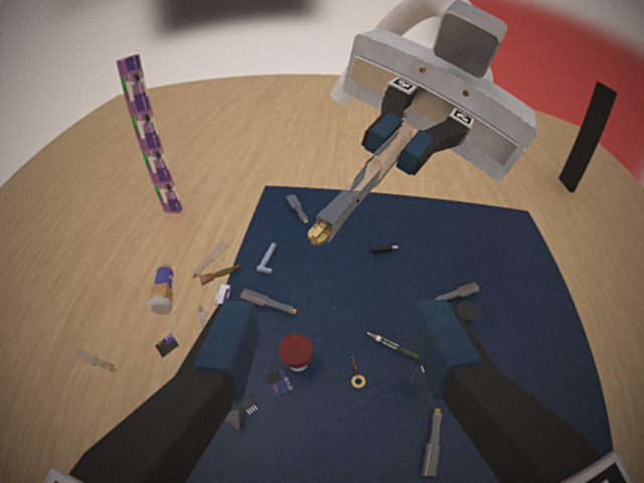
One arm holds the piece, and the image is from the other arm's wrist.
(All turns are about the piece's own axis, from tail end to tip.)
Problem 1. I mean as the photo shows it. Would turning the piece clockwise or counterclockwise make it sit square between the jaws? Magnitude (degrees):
Clockwise, 5°
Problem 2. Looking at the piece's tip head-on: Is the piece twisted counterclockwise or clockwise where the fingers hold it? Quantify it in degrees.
Counterclockwise, 5°
